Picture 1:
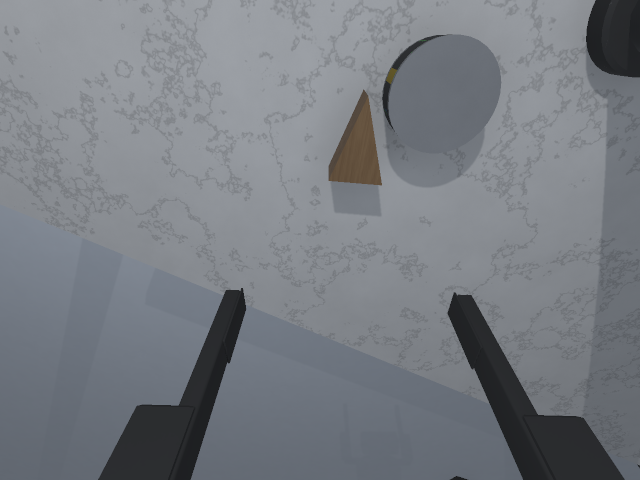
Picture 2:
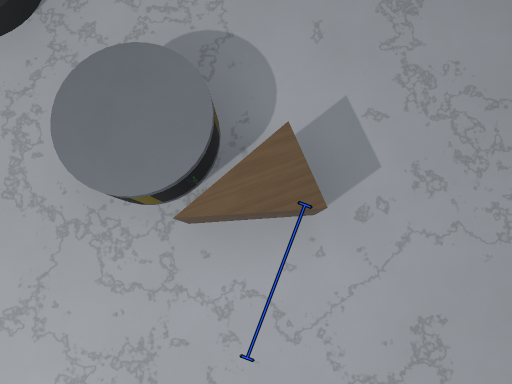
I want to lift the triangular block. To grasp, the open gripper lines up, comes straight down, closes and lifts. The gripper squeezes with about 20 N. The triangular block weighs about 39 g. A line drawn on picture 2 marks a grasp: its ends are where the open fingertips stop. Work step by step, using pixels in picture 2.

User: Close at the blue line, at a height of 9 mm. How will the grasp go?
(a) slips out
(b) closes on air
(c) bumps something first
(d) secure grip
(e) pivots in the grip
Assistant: Open fingertips: (247, 358) and (304, 204)
Way in: a finger hits the triangular block at (302, 192).
Answer: c
